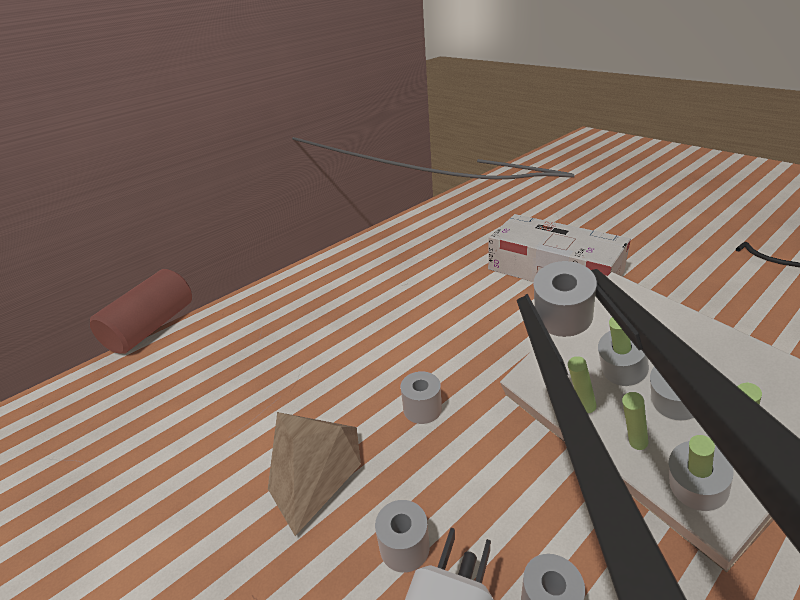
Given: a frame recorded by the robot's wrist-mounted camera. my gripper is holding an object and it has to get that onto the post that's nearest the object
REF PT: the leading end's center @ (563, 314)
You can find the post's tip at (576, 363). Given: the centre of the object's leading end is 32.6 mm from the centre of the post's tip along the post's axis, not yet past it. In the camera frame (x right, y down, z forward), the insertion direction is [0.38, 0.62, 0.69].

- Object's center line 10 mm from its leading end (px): (564, 296)
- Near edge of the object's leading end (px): (569, 337)
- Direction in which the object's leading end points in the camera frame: [0.22, 0.65, 0.73]
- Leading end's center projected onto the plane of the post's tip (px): (576, 364)
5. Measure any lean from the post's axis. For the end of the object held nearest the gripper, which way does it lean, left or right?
right
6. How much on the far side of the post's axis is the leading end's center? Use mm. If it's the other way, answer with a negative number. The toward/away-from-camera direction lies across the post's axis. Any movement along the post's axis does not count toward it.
-0.2
